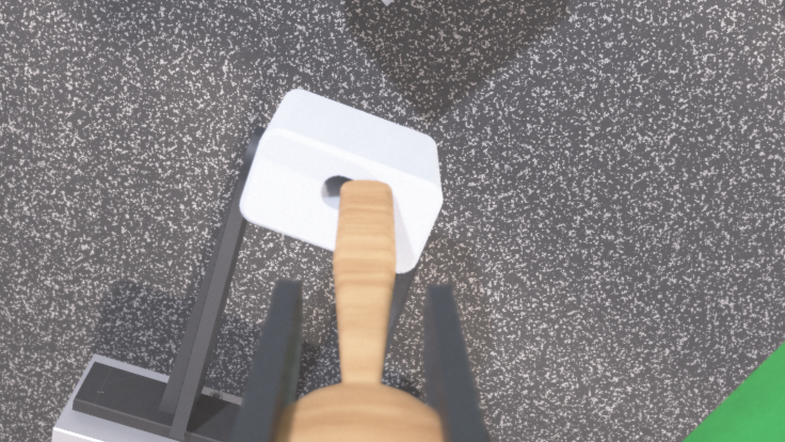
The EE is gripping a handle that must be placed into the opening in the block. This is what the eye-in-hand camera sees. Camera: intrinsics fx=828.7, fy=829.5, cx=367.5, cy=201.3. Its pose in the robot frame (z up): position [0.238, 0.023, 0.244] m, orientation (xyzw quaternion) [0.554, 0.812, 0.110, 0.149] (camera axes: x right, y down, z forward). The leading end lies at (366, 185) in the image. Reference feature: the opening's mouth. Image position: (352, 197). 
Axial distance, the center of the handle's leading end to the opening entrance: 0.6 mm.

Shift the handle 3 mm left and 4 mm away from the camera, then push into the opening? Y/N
No. Swing the handle's rear end 2° left, pivoting on its leading end. Twist it 19° clockwise, as seen from its rear end. Then make that move, and guide it straight in.
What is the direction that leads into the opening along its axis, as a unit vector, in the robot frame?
[0.01, -0.08, -1.00]
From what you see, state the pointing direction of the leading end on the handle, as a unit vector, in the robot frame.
[0.01, -0.11, -0.99]
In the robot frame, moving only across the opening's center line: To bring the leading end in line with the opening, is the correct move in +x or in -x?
+x
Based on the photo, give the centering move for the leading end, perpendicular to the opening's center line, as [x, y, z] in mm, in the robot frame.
[4.1, -1.9, 0.2]
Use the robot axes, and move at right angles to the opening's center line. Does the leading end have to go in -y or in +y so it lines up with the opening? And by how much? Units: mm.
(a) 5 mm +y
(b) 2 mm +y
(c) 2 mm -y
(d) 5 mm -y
c
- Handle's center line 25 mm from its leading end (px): (365, 230)
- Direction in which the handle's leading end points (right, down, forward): [0.01, -0.37, 0.93]
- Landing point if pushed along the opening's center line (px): (366, 184)
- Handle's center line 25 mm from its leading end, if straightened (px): (361, 229)
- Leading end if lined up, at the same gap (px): (352, 198)
